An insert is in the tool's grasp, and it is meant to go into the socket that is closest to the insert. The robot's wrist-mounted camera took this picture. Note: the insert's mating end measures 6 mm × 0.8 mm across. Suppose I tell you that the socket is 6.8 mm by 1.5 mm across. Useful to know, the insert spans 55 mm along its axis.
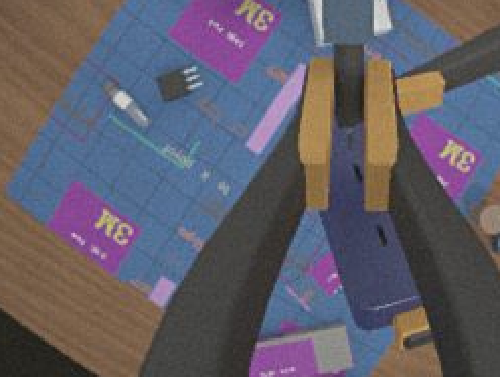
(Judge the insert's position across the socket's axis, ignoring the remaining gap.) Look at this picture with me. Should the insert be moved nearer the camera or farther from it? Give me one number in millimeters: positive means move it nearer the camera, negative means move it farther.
+3 mm

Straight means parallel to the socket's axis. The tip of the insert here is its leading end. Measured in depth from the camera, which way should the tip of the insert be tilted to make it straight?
Away from the camera

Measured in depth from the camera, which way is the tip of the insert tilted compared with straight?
Toward the camera

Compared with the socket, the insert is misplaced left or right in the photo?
Left

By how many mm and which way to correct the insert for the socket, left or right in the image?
2 mm right

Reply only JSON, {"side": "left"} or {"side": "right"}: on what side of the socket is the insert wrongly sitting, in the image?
{"side": "left"}

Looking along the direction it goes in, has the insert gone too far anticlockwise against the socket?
No

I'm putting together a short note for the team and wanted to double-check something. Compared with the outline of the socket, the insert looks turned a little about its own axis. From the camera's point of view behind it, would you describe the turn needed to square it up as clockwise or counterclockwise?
Counterclockwise

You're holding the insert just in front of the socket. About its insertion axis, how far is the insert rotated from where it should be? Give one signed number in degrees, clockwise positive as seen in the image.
+17°

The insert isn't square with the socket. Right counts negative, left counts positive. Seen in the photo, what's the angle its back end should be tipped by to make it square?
-3°

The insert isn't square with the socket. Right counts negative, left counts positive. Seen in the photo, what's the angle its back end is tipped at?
3°

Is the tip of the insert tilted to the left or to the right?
The tip is tilted to the right.
